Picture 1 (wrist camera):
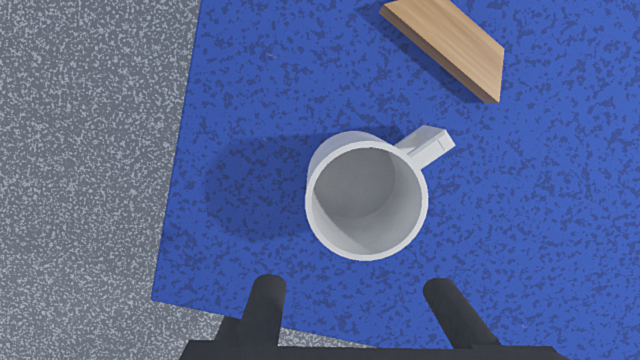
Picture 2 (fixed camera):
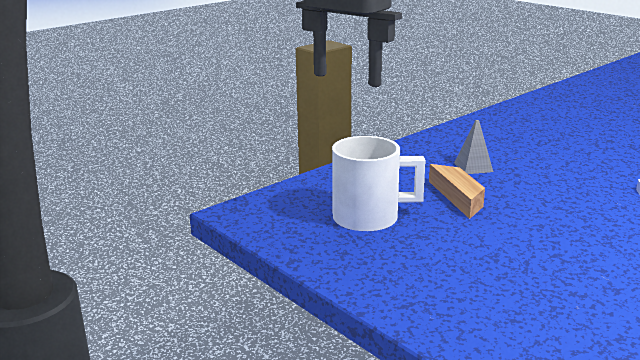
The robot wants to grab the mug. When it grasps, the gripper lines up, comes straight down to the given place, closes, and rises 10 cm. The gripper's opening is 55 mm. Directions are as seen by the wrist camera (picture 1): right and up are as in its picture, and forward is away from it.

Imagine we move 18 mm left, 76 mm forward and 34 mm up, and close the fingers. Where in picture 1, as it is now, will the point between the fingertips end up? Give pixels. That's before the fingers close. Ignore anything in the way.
(313, 196)

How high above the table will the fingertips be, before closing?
78 mm

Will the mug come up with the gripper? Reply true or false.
true

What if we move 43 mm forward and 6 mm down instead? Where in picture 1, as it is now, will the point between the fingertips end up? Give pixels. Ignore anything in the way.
(347, 275)
